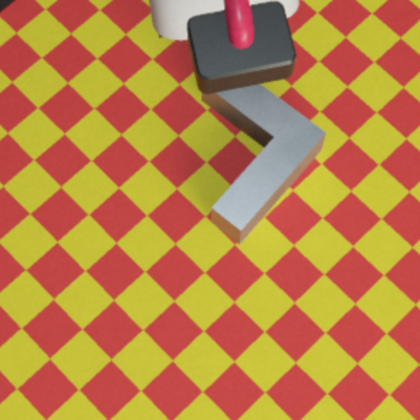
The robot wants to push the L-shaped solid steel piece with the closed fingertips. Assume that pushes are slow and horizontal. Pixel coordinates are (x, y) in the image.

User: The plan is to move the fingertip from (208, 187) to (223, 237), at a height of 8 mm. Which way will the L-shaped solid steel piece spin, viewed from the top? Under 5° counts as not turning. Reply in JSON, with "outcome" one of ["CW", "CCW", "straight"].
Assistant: {"outcome": "CCW"}
